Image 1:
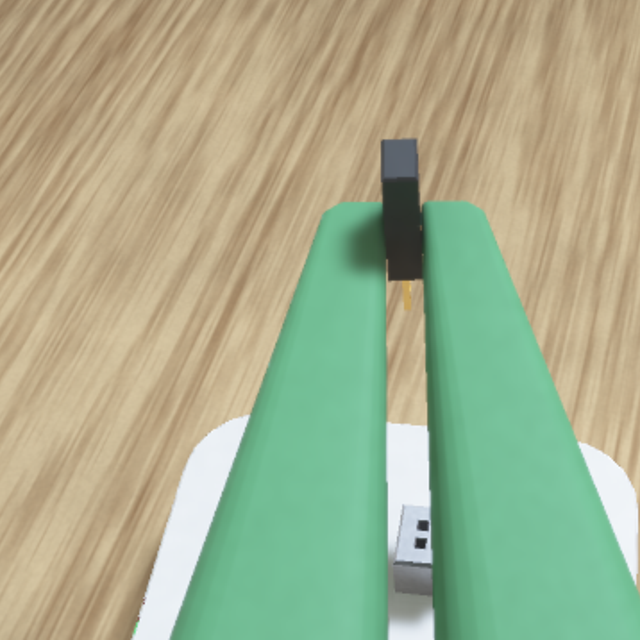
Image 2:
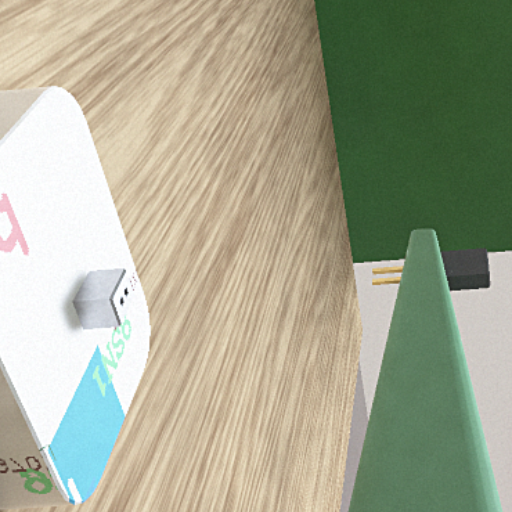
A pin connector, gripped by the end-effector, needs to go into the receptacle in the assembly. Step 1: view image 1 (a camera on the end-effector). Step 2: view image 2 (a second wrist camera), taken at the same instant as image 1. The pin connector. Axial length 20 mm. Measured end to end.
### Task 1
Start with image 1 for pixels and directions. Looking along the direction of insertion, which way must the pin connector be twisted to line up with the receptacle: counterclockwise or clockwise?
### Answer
clockwise
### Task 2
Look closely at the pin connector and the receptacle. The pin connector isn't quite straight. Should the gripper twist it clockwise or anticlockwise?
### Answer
clockwise
